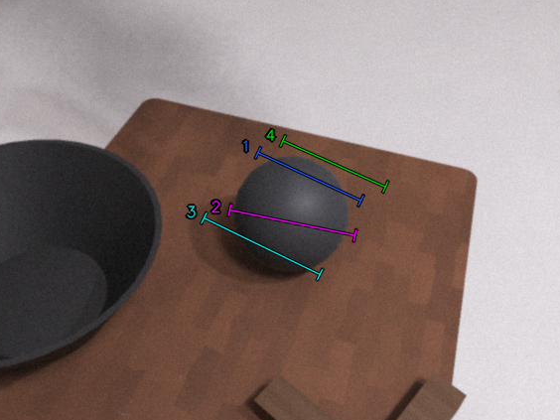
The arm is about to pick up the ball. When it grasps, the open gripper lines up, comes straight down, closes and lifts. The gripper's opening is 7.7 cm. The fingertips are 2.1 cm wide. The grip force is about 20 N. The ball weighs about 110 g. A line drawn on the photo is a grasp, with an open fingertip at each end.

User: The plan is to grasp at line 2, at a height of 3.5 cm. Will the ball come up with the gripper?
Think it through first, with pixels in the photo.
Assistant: Open fingertips: [229, 210] and [354, 235]
Way in: clear.
The fingers overlap it by 3.5 cm from their tips.
Width at the pads: 6.9 cm
Once gripped, the pads press on it head-on.
Weight: about 110 g
Center of mass: [291, 213], 0.7 cm horizontally from the middle of where it's gripped
The pads can hold that.
Answer: Yes
